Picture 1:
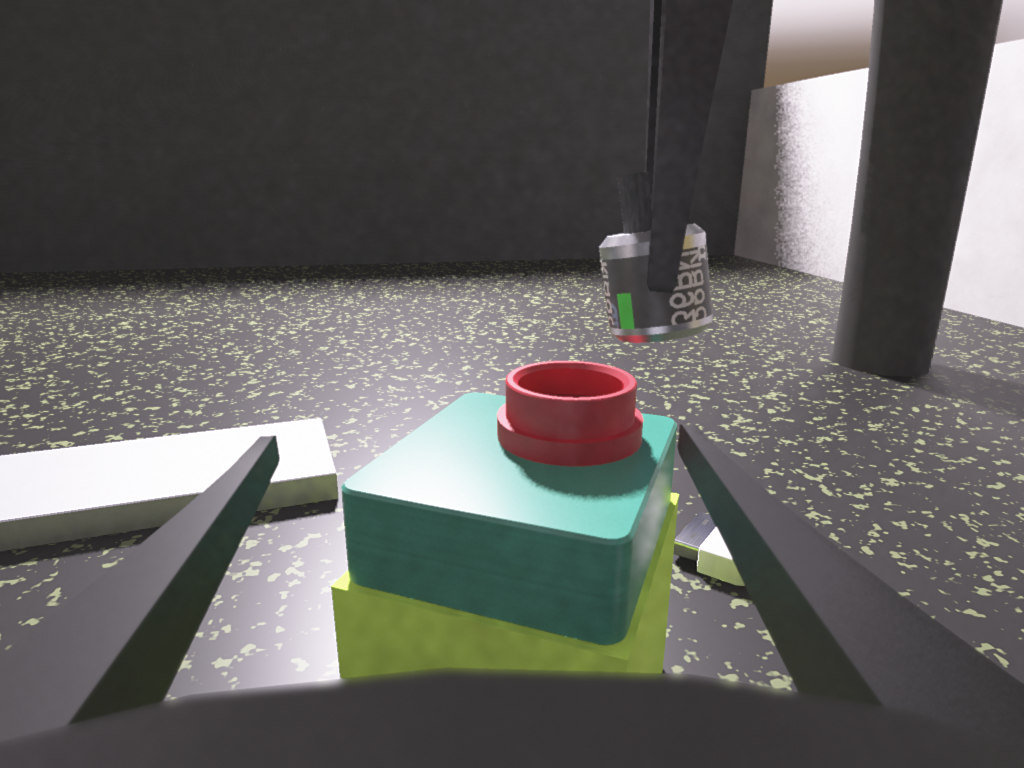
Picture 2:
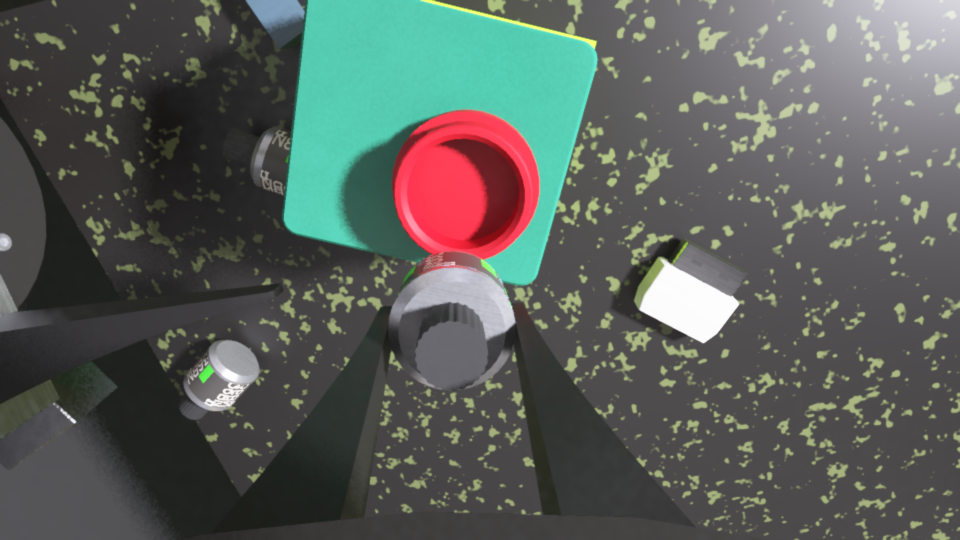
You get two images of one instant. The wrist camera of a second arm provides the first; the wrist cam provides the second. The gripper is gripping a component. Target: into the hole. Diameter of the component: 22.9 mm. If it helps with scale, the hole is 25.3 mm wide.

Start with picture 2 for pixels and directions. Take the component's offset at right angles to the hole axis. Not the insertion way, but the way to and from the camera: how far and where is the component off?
20 mm too far from the camera
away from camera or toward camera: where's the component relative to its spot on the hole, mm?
away from camera, 20 mm
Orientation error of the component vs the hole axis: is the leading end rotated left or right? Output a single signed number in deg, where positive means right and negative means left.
-2
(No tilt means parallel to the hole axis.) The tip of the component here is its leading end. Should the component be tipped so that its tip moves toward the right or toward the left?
Its tip should move toward the right.
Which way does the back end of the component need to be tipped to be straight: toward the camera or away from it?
The back end needs to be tipped away from the camera.
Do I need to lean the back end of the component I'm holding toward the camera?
No.
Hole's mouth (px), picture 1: (570, 378)
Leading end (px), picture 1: (661, 333)
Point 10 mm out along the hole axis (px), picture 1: (572, 337)
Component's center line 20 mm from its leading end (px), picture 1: (651, 244)
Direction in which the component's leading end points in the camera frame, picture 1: [0.15, 0.96, 0.22]
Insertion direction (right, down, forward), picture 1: [0.00, 0.95, 0.32]
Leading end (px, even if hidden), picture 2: (452, 301)
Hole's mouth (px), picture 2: (462, 197)
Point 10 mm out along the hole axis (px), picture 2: (459, 208)
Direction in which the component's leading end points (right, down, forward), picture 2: [-0.04, -0.19, 0.98]
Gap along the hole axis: 12 mm
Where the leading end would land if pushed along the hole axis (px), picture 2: (457, 281)
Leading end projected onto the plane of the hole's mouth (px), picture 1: (657, 384)
